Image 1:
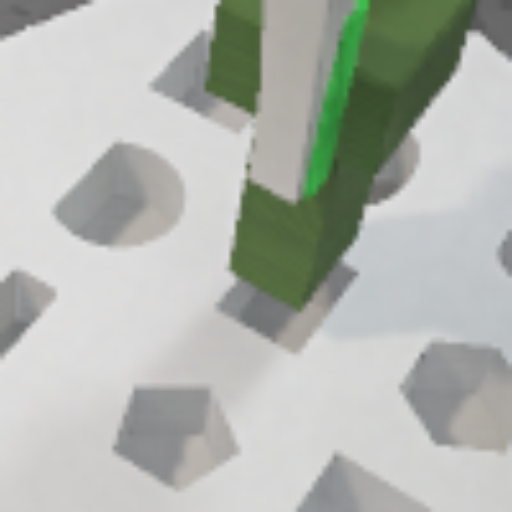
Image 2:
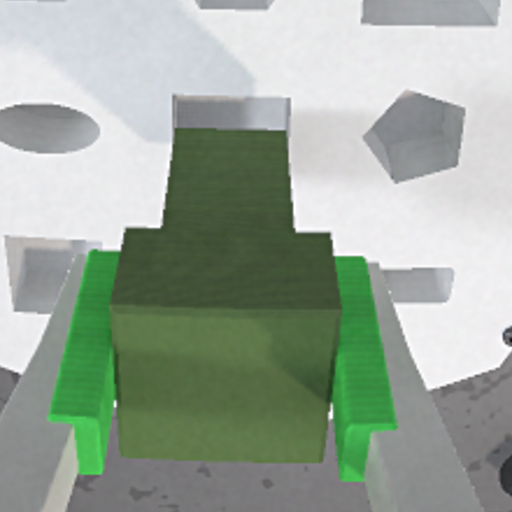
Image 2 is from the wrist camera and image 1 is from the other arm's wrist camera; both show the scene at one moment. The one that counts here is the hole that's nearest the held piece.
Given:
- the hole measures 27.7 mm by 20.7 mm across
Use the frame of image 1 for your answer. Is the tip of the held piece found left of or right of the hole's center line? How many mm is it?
left, 0.7 mm
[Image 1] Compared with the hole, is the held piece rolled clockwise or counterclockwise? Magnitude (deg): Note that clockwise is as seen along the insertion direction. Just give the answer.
0 degrees
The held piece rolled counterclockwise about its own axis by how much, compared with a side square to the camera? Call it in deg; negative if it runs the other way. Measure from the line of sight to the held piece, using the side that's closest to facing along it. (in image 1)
-20
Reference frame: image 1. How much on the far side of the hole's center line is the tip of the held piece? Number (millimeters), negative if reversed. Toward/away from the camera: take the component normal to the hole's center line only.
0.3
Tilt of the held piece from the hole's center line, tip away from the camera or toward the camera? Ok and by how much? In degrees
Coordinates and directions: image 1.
0 degrees
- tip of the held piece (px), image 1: [293, 254]
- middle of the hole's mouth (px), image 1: [288, 289]
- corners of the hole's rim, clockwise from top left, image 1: [279, 226], [359, 272], [296, 356], [214, 307]
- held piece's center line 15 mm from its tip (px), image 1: [304, 208]
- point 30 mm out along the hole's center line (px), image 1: [309, 200]
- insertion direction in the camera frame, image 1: [0.02, 0.47, 0.88]
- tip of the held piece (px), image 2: [229, 163]
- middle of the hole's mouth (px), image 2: [230, 135]
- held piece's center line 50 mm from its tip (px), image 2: [226, 301]
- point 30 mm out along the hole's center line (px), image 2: [228, 203]
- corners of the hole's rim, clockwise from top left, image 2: [171, 94], [291, 97], [287, 174], [172, 171]
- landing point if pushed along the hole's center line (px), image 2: [230, 138]
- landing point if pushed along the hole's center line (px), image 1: [285, 287]
